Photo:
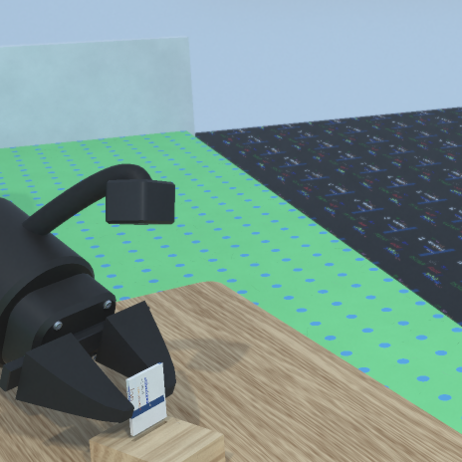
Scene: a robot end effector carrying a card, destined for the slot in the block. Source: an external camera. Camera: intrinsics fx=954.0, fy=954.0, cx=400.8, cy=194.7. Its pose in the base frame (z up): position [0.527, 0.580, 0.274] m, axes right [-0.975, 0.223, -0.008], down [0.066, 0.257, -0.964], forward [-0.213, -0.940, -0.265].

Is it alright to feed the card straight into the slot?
Yes. It's lined up and straight, so guide it straight in.
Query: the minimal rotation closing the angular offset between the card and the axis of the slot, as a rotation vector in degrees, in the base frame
[0, 0, 0]
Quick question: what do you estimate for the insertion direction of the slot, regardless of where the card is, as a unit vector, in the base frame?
[0.00, 0.00, -1.00]
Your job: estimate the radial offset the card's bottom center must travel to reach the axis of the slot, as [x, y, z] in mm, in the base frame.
[-0.1, 0.1, 0.0]
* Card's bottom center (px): (149, 426)
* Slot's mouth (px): (149, 431)
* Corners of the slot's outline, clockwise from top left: (130, 440), (164, 420), (168, 421), (134, 441)
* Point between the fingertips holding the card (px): (150, 403)
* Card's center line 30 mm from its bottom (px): (144, 374)
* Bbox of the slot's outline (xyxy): [130, 420, 168, 441]
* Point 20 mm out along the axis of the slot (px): (146, 397)
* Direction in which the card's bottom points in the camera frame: [0.00, 0.97, 0.26]
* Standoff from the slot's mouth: 2.9 mm
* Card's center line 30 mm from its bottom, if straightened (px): (144, 374)
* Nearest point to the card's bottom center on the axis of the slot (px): (149, 426)
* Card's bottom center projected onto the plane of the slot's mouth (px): (149, 431)
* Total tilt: 0°
